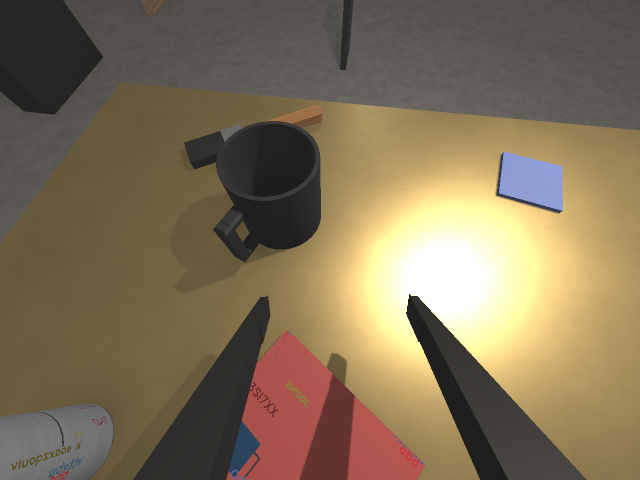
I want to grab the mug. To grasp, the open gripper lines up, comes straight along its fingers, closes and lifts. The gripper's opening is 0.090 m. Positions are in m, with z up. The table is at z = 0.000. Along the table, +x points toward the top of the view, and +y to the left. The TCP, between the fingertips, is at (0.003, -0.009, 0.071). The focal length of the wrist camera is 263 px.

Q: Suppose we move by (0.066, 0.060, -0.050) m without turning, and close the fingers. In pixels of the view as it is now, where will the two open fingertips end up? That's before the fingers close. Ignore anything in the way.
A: (221, 245) and (317, 244)

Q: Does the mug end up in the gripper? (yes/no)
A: yes

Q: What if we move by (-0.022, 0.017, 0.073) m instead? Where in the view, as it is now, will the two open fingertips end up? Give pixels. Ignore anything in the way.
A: (181, 324) and (425, 321)

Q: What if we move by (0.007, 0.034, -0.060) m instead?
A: (243, 311) and (347, 310)

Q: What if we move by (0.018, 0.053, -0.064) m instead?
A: (225, 300) and (324, 299)
